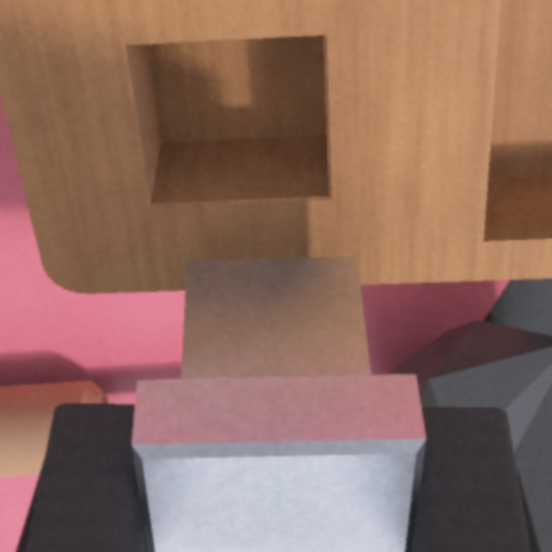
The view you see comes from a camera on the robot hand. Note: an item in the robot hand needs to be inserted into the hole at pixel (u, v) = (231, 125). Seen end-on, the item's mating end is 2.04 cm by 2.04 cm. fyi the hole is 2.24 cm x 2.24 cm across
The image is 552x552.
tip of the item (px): (272, 318)
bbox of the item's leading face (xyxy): [186, 256, 356, 374]
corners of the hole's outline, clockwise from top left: (125, 46), (323, 36), (329, 198), (150, 205)
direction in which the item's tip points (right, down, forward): [0.00, -0.67, 0.74]
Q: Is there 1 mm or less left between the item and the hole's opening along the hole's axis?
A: no
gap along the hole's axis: 7.9 mm
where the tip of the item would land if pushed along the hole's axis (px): (273, 277)
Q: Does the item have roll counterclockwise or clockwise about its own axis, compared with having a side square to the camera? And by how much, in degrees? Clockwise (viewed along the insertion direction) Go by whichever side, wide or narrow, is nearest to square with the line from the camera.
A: clockwise, 1 degree
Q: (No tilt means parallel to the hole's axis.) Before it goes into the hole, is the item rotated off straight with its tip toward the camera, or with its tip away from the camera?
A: It's rotated with its tip toward the camera.
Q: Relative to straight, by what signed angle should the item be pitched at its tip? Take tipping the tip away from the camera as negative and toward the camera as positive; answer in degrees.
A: -3°
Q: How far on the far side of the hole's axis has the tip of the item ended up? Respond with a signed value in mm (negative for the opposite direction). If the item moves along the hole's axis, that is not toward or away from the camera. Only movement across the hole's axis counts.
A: 23.3
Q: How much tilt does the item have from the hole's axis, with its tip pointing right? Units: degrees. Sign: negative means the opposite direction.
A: -2
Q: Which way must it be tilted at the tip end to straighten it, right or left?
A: right
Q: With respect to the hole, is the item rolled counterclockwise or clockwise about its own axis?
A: clockwise
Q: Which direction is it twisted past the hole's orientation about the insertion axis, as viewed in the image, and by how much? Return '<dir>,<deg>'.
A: clockwise,3
